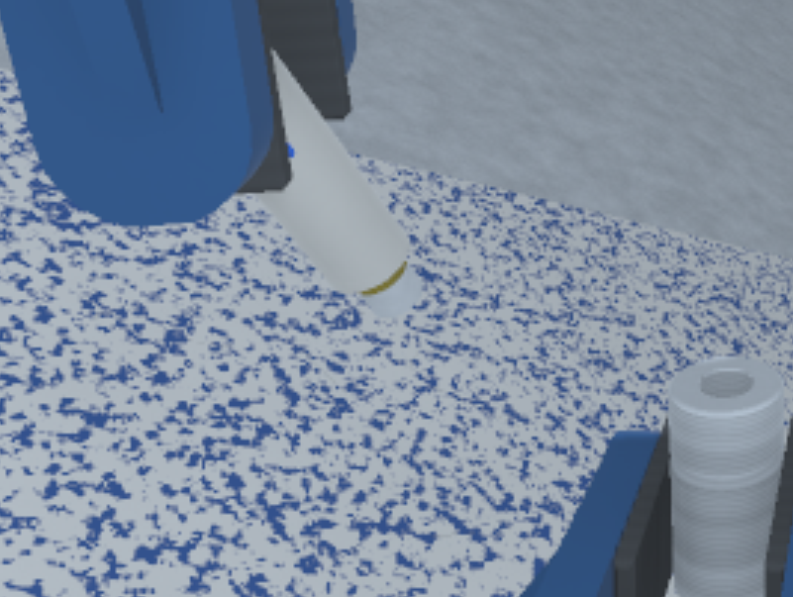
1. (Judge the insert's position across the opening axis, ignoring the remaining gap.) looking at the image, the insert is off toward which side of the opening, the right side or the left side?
the left side
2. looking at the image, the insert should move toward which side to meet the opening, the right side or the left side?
the right side
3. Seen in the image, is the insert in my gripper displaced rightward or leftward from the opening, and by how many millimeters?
Leftward, 30 mm
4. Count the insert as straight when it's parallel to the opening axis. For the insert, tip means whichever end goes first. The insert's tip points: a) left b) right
b
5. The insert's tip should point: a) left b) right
a
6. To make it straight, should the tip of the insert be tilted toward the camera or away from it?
The tip should be tilted 21° toward the camera.
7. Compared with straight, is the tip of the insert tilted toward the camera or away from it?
The tip is tilted 21° away from the camera.
